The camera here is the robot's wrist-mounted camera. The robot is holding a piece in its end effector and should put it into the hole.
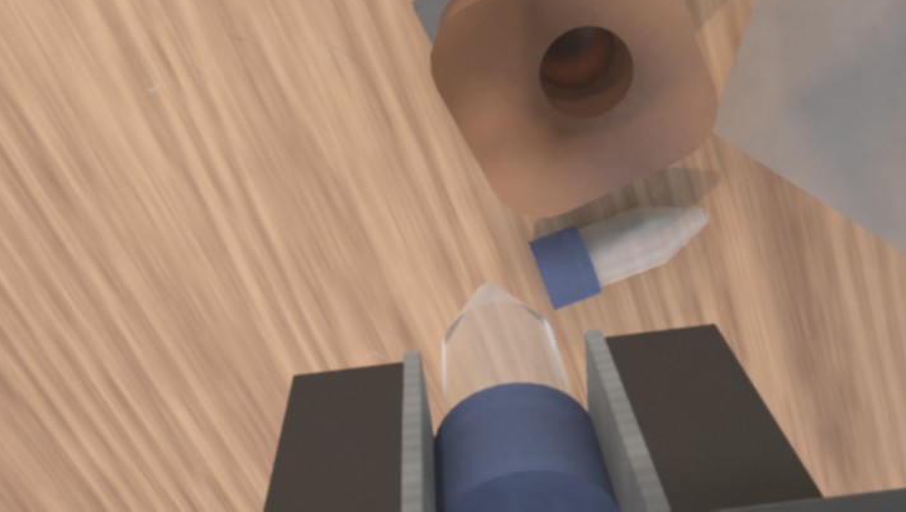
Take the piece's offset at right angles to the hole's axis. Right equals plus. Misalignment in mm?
-20.5 mm
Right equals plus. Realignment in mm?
20.5 mm
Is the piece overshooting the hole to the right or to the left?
left
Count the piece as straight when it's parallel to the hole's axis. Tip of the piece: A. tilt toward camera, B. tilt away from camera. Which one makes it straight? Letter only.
B
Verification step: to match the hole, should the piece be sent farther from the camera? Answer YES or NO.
NO
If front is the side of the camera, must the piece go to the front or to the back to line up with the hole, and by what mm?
To the front, 20.0 mm.
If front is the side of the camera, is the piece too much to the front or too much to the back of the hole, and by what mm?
Too much to the back, 20.0 mm.
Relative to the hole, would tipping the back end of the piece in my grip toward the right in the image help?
No
